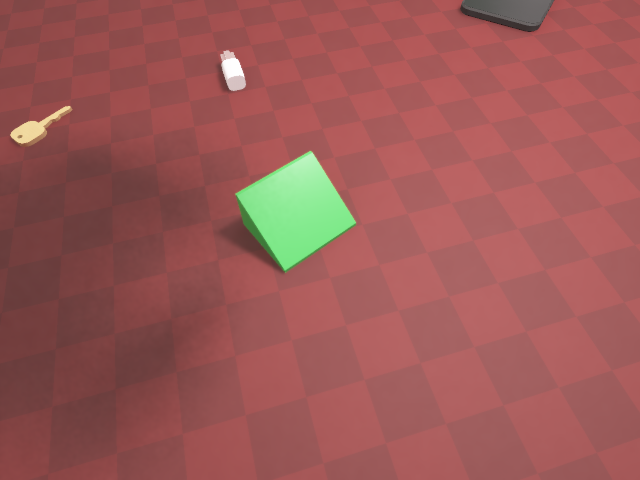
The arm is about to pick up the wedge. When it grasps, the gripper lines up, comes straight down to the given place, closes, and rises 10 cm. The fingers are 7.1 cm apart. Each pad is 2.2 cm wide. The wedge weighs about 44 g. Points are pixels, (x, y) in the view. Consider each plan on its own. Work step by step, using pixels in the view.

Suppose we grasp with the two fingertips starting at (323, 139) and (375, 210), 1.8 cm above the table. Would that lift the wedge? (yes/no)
Way in: clear.
Between the pads: nothing. They close 0.3 cm to the side of it.
Answer: no

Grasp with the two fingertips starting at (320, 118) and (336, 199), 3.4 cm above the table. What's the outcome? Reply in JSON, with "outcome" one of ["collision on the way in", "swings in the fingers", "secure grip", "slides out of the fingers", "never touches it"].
Way in: clear.
Between the pads: nothing. They close 0.2 cm short of it.
Answer: {"outcome": "never touches it"}
